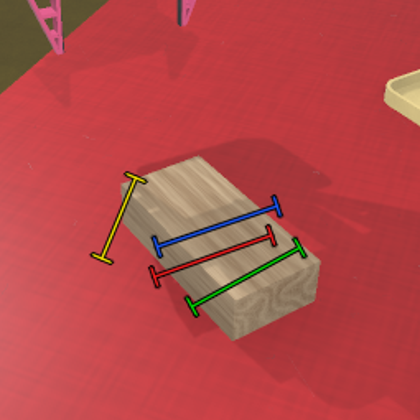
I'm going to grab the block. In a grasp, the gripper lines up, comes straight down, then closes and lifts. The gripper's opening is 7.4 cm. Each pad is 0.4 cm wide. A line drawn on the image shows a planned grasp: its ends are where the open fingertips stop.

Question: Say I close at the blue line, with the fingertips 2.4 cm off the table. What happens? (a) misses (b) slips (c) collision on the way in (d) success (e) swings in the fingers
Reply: d
